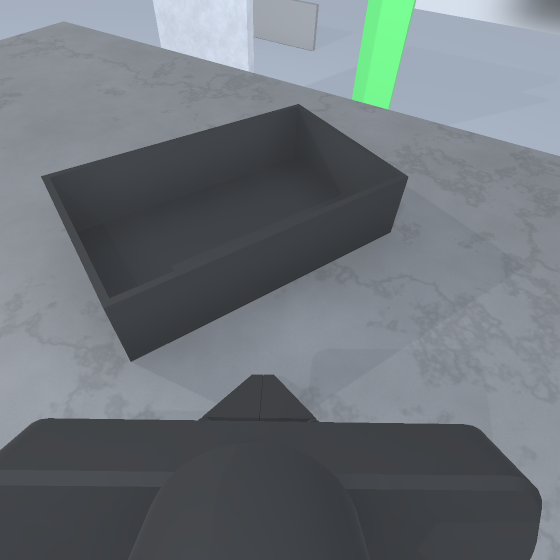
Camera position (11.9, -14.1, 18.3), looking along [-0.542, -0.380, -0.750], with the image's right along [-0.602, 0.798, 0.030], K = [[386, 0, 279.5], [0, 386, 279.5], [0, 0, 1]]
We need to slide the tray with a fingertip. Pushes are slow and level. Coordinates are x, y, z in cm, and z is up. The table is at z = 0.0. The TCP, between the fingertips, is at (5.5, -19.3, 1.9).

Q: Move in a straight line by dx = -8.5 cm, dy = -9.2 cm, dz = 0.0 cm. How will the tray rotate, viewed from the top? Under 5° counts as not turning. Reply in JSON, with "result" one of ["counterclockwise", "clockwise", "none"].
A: {"result": "none"}

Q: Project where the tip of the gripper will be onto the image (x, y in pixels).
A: (235, 210)

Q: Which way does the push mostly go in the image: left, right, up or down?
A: up

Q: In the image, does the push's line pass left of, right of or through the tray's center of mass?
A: Through it

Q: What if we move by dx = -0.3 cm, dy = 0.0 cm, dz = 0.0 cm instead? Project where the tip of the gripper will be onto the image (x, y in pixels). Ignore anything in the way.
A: (267, 376)

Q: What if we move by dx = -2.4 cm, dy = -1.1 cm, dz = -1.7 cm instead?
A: (274, 352)

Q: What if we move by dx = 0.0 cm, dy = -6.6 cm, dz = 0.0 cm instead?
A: (164, 309)
